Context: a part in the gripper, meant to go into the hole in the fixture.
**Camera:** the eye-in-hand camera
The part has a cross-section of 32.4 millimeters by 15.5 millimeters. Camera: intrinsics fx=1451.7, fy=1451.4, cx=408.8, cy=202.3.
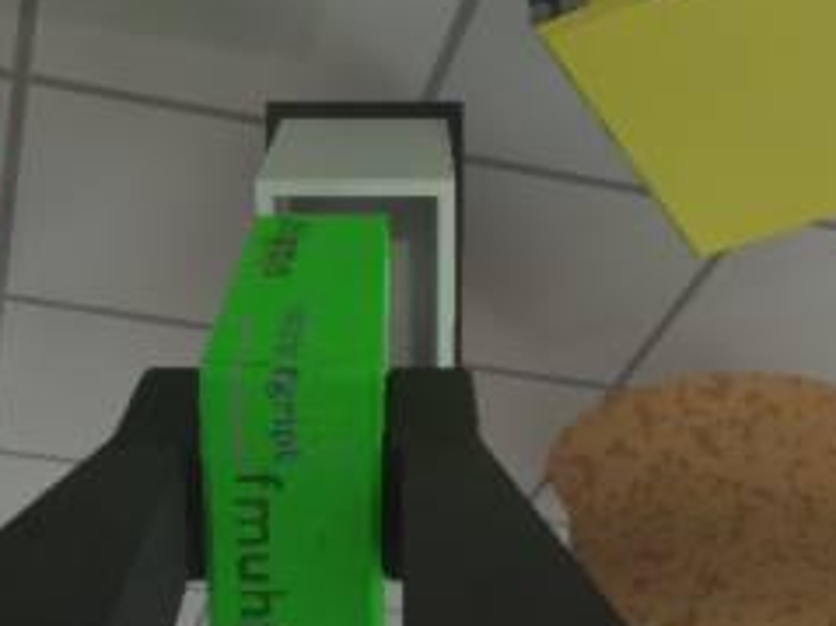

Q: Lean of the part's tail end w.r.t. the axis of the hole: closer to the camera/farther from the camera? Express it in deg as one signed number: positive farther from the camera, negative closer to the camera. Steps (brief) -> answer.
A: If it were straight, the part would be seen about 20° from end-on
It's seen about 20° from end-on
Its tail end leans 20 - 20 = 0°
Answer: 0
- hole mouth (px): [356, 342]
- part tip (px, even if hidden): [324, 342]
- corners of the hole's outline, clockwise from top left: [271, 196], [439, 196], [437, 480], [278, 480]
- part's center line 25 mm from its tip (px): [311, 425]
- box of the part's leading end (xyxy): [264, 220, 382, 459]
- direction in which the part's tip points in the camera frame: [0.00, -0.25, 0.97]
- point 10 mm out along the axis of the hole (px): [353, 372]
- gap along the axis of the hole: 1.2 mm
